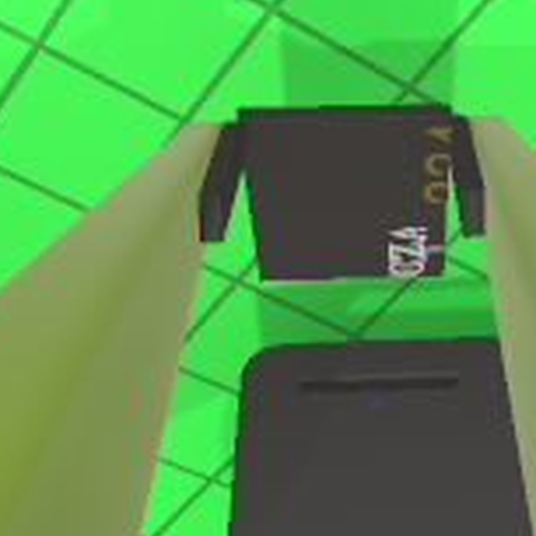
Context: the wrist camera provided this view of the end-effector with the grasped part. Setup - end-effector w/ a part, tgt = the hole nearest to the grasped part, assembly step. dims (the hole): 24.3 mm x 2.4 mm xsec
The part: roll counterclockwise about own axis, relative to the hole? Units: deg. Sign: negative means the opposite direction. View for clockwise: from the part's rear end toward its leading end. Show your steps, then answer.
Across its leading end, its midline runs from (260, 275) to (443, 270)
Matched to the hole, that would run from (260, 276) to (443, 269)
So it's rolled about 1° clockwise
=> -1

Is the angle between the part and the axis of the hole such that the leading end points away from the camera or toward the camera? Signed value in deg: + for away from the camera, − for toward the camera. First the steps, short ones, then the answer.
Leading end at (352, 273)
30 mm back along its center line: (344, 123)
If it were straight, that would be at (344, 87)
The difference has a component of 31.6 px toward the camera
At about 5.16 px/mm, that's 31.6 / 5.16 = 6.1 mm
Its rear end leans asin(6.1 / 30) = 12° that way, so its leading end points away from the camera
=> 12

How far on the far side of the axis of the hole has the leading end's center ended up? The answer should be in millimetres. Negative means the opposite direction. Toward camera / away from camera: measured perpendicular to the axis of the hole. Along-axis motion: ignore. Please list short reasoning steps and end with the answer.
Leading end at (352, 273), hole at (377, 382)
Gap along the axis ≈ 31.9 mm
Pushed straight in, it lands at (358, 429)
Its miss has a component of 46.1 px toward the camera
Scale that way ≈ 5.24 px/mm
Offset = 46.1 / 5.24 = 8.8 mm
=> -8.8
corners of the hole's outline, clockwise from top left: (298, 379), (456, 373), (457, 386), (298, 392)
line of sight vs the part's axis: 34°
